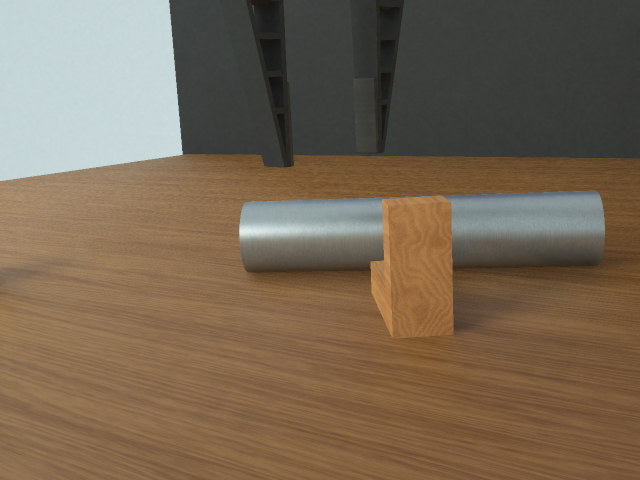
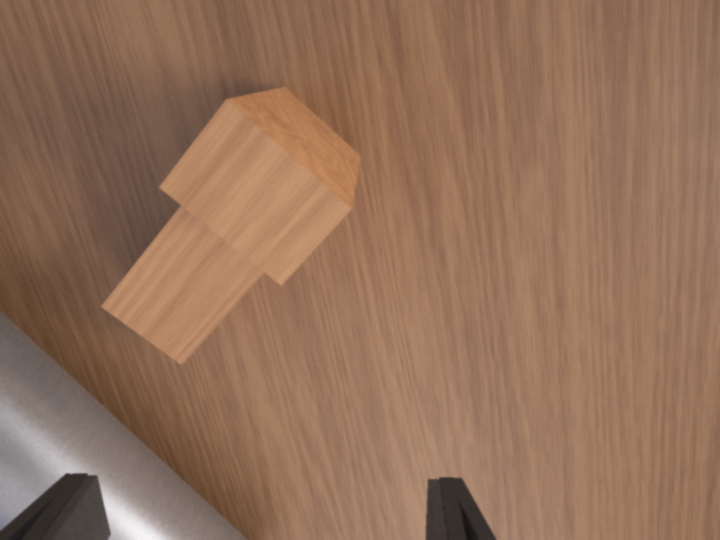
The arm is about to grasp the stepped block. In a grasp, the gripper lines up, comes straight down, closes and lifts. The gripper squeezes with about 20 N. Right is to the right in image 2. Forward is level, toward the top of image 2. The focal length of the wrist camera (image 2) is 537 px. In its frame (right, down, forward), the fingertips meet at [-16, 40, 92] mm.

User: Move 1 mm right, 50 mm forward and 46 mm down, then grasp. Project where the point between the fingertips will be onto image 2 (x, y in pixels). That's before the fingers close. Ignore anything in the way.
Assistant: [295, 164]

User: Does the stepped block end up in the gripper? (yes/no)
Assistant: yes
